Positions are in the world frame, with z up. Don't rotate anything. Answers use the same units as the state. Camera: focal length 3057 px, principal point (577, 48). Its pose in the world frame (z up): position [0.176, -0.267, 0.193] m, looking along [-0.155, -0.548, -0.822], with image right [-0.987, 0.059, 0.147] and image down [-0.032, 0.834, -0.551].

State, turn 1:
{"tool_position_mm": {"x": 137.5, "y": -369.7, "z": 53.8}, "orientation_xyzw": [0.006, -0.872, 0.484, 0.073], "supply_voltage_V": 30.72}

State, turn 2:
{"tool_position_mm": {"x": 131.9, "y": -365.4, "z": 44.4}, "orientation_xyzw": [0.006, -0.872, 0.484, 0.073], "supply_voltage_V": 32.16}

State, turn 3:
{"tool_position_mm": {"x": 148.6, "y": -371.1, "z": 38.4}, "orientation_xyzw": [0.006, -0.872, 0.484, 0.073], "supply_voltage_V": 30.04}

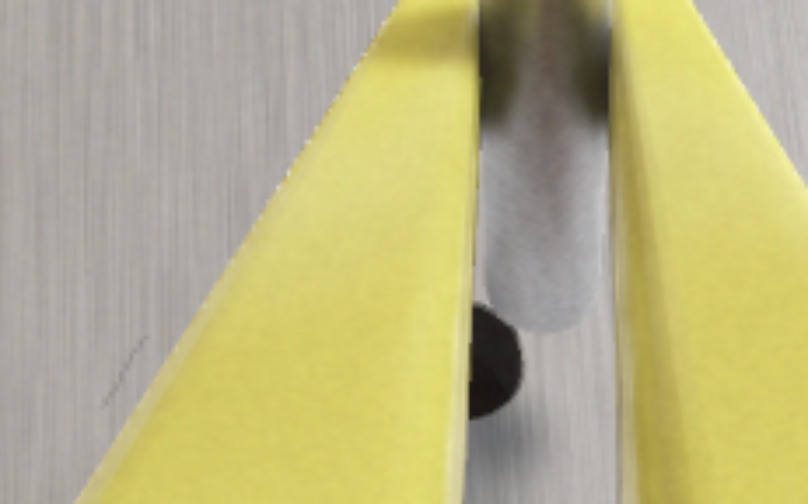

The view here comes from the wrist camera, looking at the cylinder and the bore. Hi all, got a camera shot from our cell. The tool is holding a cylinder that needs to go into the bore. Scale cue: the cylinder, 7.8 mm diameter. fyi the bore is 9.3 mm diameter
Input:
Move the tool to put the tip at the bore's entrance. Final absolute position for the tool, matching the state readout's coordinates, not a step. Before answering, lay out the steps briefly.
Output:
Now at {"x": 148.6, "y": -371.1, "z": 38.4}
Move by {"x": 4.5, "y": -0.2, "z": -10.7}
x: 148.6 + 4.5 = 153.1
y: -371.1 - 0.2 = -371.3
z: 38.4 - 10.7 = 27.7
=> {"x": 153.1, "y": -371.3, "z": 27.7}

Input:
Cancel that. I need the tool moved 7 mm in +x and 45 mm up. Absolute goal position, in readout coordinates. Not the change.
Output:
{"x": 155.6, "y": -371.1, "z": 83.4}
